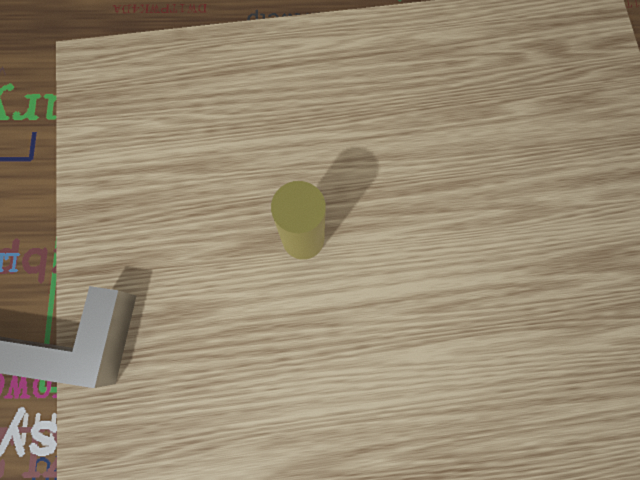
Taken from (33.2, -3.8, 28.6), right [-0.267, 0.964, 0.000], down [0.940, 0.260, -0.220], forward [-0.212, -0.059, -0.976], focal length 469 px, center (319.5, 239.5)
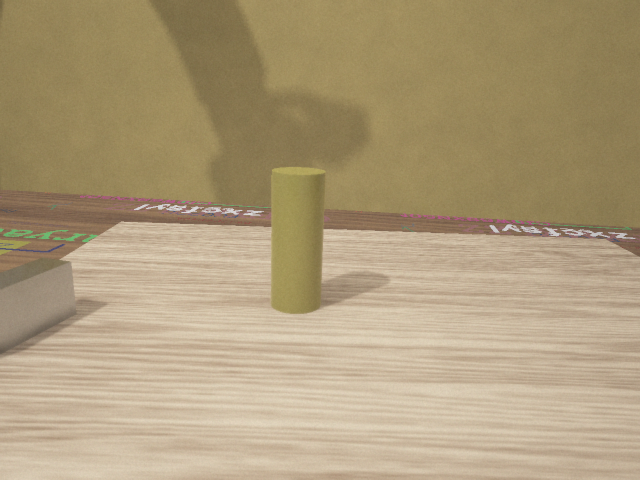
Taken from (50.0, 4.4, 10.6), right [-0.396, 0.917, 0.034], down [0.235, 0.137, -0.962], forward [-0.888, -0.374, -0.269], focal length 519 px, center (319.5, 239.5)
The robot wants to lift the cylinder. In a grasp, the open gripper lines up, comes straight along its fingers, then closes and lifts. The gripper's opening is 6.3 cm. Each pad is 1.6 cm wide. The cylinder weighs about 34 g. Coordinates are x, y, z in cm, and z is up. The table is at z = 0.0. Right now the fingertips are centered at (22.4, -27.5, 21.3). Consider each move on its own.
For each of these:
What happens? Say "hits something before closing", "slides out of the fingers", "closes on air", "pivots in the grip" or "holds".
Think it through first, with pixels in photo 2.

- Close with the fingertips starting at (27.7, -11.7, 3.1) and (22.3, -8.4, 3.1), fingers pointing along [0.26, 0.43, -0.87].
Open fingertips: (205, 236) and (303, 223)
Their height above the table: 3.1 cm
Way in: clear.
Between the pads: nothing. They close 2.5 cm to the side of it.
Answer: closes on air

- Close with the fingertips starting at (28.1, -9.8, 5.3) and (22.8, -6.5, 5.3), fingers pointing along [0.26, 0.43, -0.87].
Open fingertips: (231, 201) and (331, 191)
Their height above the table: 5.3 cm
Way in: clear.
Between the pads: nothing. They close 0.3 cm to the side of it.
Answer: closes on air

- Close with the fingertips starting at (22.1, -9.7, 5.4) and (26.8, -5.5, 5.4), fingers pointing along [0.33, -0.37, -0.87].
Open fingertips: (287, 183) and (319, 204)
Their height above the table: 5.4 cm
Way in: a finger hits the cylinder at (325, 172).
Answer: hits something before closing

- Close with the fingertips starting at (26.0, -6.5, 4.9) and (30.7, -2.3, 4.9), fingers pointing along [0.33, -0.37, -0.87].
Open fingertips: (307, 208) and (352, 241)
Their height above the table: 4.9 cm
Way in: a finger hits the cylinder at (311, 169).
Answer: hits something before closing

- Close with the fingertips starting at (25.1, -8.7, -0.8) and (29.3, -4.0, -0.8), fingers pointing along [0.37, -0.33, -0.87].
Open fingertips: (276, 297) and (322, 345)
Their height above the table: -0.8 cm
Way in: a finger hits the table at (295, 279).
Answer: hits something before closing
